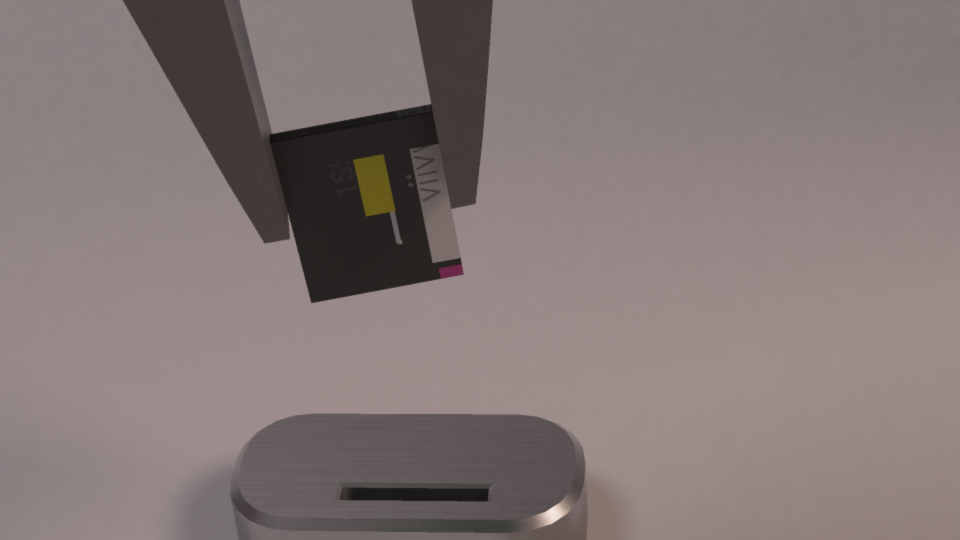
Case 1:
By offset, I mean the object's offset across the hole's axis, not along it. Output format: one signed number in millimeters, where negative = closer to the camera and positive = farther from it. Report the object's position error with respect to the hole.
-0.8
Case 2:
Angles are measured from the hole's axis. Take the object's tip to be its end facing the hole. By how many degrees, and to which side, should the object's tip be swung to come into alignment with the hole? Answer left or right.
4.5 degrees, left
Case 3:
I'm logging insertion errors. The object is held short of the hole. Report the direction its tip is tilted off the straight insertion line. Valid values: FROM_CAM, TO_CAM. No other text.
FROM_CAM
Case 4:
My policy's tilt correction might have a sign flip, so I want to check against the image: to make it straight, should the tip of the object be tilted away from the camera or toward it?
The tip should be tilted toward the camera.
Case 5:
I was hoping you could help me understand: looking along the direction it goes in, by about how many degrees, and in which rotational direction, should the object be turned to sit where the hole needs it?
11.5° clockwise
